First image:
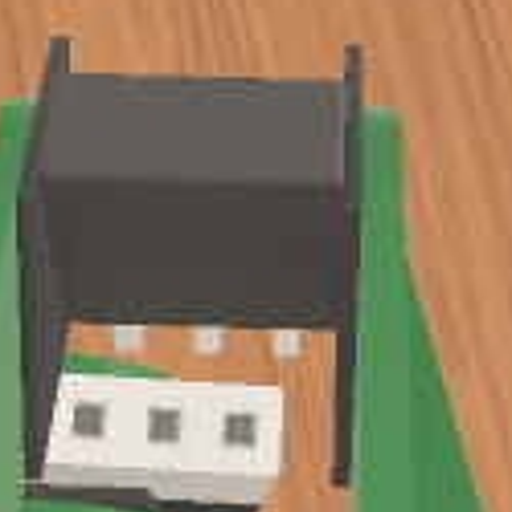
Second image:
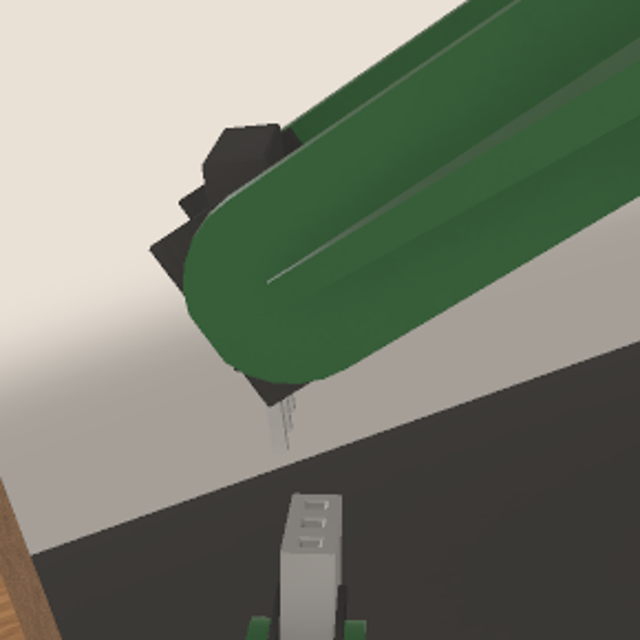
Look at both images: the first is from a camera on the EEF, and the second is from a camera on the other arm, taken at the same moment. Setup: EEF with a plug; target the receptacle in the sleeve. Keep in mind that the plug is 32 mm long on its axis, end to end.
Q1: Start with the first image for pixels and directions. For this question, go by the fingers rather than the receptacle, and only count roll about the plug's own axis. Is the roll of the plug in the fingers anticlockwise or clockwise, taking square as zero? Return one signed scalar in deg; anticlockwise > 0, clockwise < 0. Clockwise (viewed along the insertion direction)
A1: 0.0
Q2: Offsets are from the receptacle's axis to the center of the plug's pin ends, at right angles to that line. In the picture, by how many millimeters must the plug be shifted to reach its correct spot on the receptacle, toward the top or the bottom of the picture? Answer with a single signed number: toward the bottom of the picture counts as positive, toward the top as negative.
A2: +3 mm
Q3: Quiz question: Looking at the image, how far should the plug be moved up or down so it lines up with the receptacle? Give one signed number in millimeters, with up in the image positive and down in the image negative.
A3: -3 mm
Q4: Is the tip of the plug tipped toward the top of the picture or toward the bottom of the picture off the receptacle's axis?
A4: Down
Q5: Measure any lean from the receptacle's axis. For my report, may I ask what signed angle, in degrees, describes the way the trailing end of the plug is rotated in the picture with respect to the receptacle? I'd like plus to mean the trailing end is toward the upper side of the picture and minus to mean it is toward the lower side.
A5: +7.7°
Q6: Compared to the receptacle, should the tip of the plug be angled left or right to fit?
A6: Left.
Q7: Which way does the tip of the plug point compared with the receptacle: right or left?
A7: Right
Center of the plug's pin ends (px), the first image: [208, 342]
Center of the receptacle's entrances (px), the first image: [164, 424]
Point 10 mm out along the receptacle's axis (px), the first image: [173, 393]
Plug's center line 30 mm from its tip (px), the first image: [194, 139]
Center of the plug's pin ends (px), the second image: [284, 429]
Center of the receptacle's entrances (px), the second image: [313, 522]
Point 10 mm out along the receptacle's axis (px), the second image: [314, 434]
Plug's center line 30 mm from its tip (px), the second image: [245, 158]
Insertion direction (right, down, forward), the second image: [-0.03, 0.97, 0.23]
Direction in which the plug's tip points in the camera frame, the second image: [0.10, 0.94, 0.34]
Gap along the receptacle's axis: 10 mm
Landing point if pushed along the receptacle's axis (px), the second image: [283, 514]
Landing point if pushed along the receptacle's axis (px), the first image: [197, 374]
